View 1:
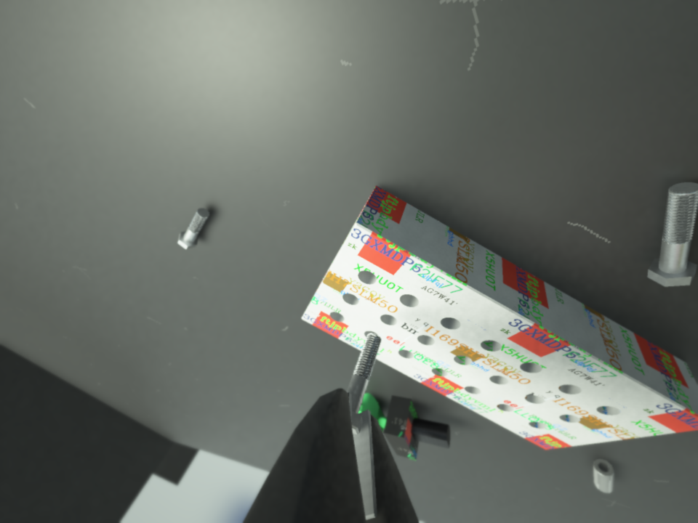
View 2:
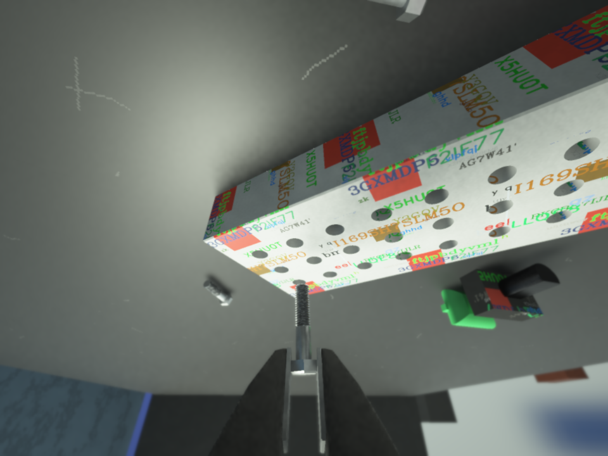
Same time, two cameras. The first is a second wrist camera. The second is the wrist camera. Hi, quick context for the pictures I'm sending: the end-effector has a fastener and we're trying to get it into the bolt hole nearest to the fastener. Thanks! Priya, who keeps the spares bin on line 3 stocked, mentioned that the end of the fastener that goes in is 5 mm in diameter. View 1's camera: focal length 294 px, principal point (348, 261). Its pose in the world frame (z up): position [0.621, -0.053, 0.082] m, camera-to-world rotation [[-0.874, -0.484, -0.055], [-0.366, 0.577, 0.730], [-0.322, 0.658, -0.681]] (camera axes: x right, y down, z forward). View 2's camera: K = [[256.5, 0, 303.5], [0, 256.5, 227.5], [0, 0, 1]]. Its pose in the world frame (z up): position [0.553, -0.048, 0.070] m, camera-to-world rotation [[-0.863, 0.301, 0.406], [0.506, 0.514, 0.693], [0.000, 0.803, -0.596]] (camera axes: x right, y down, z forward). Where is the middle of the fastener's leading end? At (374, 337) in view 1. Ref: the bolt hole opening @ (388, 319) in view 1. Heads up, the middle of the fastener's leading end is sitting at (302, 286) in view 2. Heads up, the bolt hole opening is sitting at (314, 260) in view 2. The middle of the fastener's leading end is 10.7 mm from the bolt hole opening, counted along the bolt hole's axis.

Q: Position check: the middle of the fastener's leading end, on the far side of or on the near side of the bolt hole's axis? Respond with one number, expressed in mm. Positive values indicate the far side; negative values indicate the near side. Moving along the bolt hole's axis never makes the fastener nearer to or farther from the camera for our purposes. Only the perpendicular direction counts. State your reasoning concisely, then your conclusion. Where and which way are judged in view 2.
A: View 2: tip at (302, 286), bolt hole at (314, 260)
View 1: tip at (374, 337), bolt hole at (388, 319)
Let g be the gap along the axis, d the offset away from view 2's camera, and s the offset to the right in view 2
s ≈ -4.6 mm
In view 2 it looks 9.0 mm out along the axis: 0.87 g + 0.49 d + 0.01 s = 9.0
In view 1 it looks -2.7 mm across the axis (right is positive): -0.74 d + 0.67 s = -2.7
Solving: g = 10.7 mm, d = -0.5 mm
Answer: -0.5

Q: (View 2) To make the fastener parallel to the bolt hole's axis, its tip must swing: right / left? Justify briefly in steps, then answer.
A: Tip at (302, 286)
20 mm back along its center line: (303, 347)
If it were straight, that would be at (301, 346)
The difference has a component of 1.7 px right
At about 3.21 px/mm, that's 1.7 / 3.21 = 0.5 mm
Its tail end leans asin(0.5 / 20) = 1° that way, so its tip points left
Answer: right

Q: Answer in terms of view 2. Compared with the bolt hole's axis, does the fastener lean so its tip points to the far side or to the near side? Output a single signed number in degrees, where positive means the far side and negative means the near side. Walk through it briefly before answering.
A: Tip at (302, 286)
20 mm back along its center line: (303, 347)
If it were straight, that would be at (301, 346)
The difference has a component of 0.8 px to the far side
At about 0.72 px/mm, that's 0.8 / 0.72 = 1.1 mm
Its tail end leans asin(1.1 / 20) = 3° that way, so its tip points to the near side
Answer: -3

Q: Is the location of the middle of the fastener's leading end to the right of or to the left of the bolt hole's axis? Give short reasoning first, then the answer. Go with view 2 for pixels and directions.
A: Tip at (302, 286), bolt hole at (314, 260)
Gap along the axis ≈ 10.7 mm
Pushed straight in, it lands at (302, 259)
Its miss has a component of 12.1 px left
Scale that way ≈ 2.62 px/mm
Offset = 12.1 / 2.62 = 4.6 mm
Answer: left

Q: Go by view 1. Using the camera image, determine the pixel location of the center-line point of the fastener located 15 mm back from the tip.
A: (359, 382)

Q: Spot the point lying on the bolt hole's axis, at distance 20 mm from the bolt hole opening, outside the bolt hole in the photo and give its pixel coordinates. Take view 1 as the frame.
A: (373, 372)

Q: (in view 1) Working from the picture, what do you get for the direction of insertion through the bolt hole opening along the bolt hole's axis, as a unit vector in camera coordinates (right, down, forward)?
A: [0.32, -0.66, 0.68]

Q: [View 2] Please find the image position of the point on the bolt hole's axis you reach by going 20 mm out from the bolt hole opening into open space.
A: (315, 312)

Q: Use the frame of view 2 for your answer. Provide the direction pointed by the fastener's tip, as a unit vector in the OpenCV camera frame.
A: [-0.03, -0.84, 0.55]

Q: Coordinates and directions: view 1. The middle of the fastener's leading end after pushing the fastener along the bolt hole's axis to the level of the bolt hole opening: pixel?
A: (382, 311)

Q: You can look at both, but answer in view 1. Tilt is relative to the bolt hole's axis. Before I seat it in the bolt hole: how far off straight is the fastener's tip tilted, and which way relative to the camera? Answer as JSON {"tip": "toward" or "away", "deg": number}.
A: {"tip": "toward", "deg": 3}
